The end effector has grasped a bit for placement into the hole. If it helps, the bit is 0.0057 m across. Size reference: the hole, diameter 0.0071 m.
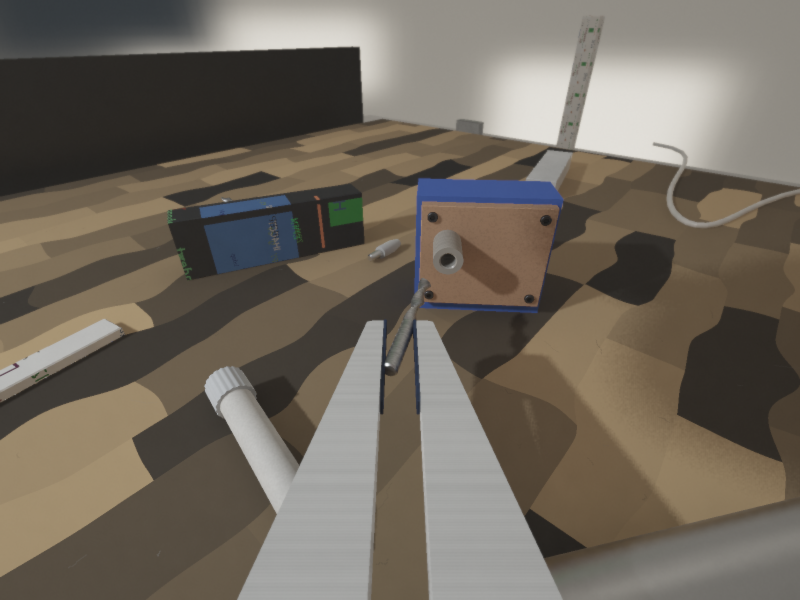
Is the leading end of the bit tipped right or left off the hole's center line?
right
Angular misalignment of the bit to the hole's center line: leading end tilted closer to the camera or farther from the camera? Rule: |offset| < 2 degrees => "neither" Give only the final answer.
neither
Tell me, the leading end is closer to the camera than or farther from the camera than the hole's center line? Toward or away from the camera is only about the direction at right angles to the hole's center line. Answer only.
farther
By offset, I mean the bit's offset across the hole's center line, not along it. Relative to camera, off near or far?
Far
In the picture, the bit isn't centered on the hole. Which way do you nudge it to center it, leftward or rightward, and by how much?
Rightward, 10.1 mm
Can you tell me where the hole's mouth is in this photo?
(448, 261)
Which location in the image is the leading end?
(426, 282)
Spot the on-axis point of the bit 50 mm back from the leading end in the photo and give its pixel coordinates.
(397, 352)
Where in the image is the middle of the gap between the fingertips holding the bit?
(399, 325)
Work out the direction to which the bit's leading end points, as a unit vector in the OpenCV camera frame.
[0.26, -0.53, 0.81]
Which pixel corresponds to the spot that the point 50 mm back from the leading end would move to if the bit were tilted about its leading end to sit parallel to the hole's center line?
(423, 356)
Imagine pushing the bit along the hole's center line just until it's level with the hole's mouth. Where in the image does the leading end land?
(426, 271)
